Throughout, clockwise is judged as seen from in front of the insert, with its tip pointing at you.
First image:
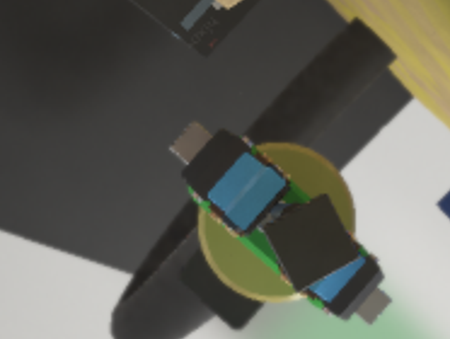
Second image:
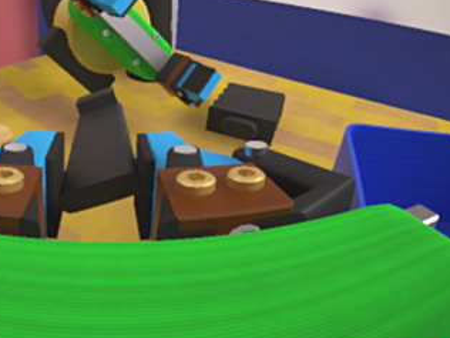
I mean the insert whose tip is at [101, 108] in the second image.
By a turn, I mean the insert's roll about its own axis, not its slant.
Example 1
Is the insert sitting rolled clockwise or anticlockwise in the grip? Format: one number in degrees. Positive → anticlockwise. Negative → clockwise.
-20
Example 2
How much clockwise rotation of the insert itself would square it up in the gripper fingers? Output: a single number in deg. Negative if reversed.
-20
